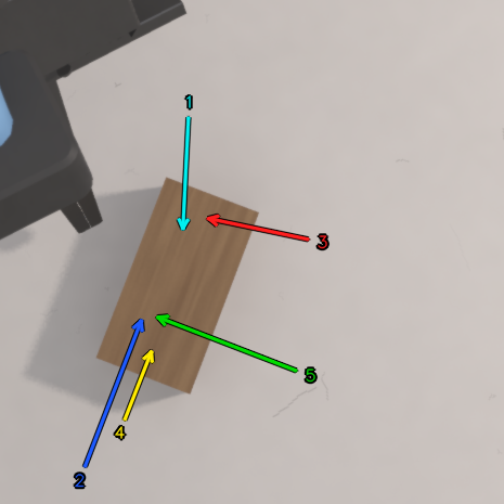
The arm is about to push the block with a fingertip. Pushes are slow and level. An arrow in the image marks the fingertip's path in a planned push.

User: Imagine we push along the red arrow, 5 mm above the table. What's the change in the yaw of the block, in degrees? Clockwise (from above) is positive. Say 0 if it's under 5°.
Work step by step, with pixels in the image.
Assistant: The push goes from (307, 239) to (208, 218).
In the image, it goes mostly left.
The center of mass is at (177, 286).
The push's line passes above the center of mass.
Pushing left, above the center of mass, turns it counterclockwise.
Answer: -28
